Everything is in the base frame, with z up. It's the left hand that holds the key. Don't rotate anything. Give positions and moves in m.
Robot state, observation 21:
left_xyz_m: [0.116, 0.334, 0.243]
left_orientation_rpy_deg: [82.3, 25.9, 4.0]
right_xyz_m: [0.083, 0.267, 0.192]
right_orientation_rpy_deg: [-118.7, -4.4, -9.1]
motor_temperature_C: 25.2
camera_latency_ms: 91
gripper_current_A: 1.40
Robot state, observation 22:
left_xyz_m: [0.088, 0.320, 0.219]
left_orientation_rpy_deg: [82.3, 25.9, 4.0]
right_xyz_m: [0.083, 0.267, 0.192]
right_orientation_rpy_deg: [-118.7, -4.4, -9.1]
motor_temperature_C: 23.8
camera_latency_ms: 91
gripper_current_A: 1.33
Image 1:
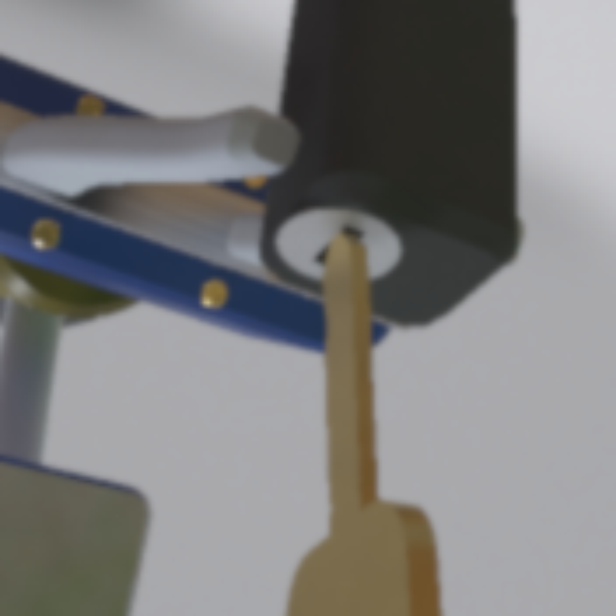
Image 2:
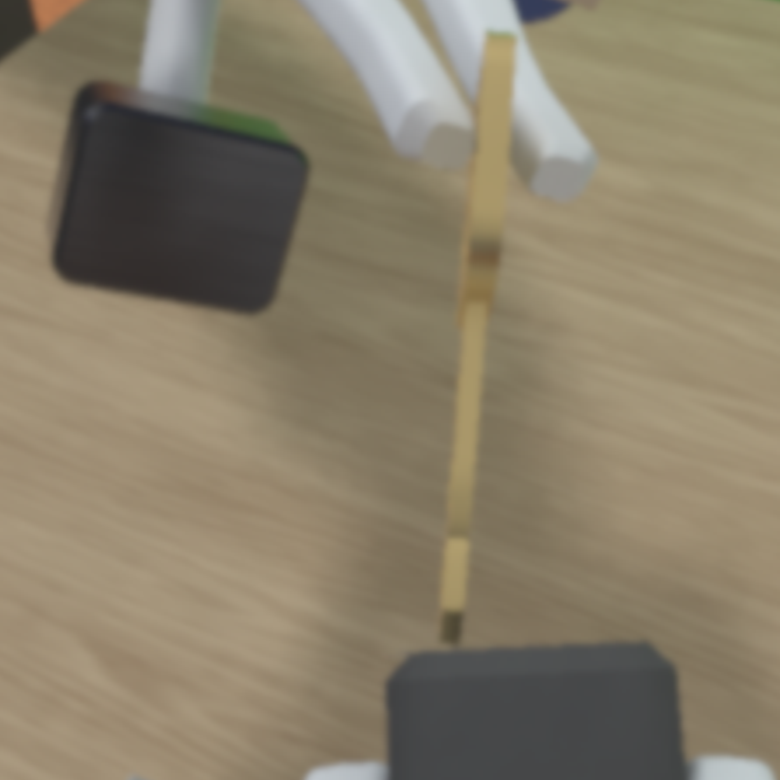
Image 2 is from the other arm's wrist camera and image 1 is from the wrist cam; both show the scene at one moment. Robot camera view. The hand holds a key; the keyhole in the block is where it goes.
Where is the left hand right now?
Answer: [0.088, 0.320, 0.219]

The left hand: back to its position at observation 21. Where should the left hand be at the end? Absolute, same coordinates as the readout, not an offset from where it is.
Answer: [0.116, 0.334, 0.243]

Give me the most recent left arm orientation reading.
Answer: [82.3, 25.9, 4.0]
